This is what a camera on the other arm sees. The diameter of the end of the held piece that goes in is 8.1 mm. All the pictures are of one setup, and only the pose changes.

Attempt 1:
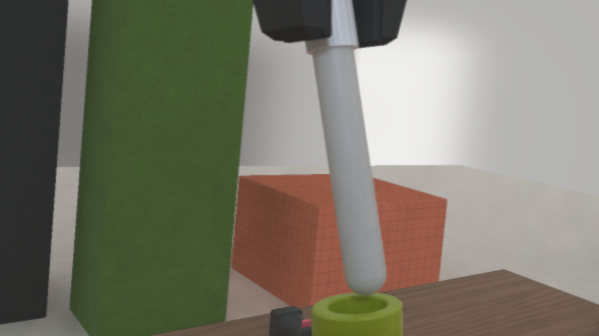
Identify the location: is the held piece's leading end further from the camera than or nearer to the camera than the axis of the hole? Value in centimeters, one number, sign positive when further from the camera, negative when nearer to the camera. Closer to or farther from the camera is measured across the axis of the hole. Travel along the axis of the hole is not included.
0.1
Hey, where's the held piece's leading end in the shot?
(368, 294)

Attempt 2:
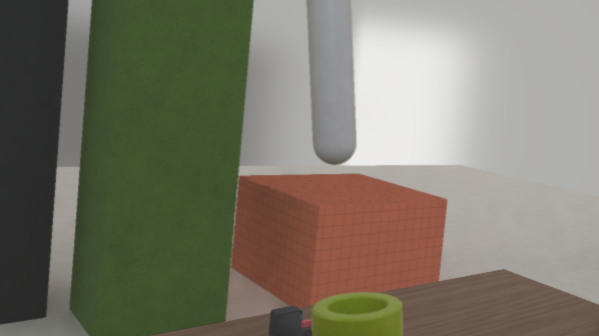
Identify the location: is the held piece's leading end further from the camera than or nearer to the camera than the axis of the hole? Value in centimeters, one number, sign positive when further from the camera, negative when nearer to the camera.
-0.2
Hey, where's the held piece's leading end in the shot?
(335, 164)
